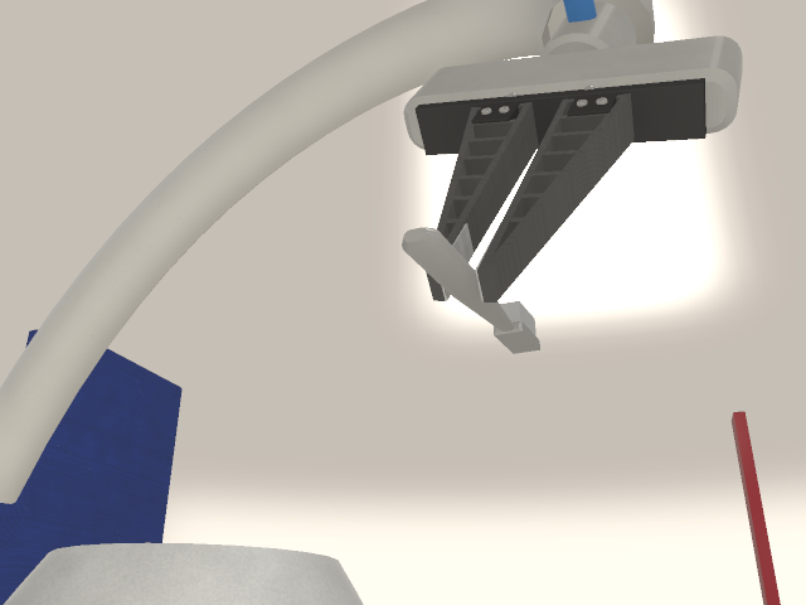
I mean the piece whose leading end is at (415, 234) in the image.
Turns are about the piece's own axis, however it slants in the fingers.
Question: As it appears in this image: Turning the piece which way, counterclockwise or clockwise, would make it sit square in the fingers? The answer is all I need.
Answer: Clockwise
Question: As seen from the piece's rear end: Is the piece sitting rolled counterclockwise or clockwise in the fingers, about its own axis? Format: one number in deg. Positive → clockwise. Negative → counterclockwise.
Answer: 12
